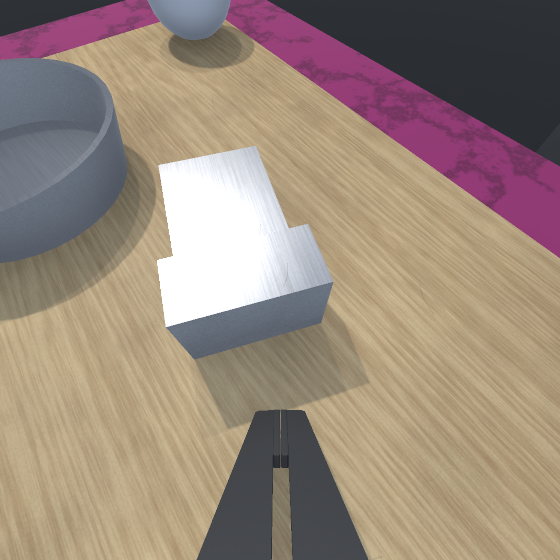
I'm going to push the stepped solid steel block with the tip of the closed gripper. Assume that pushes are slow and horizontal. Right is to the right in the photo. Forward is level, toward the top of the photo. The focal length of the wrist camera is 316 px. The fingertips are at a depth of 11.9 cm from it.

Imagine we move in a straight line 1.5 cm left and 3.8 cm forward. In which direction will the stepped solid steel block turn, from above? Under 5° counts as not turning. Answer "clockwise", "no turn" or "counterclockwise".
no turn
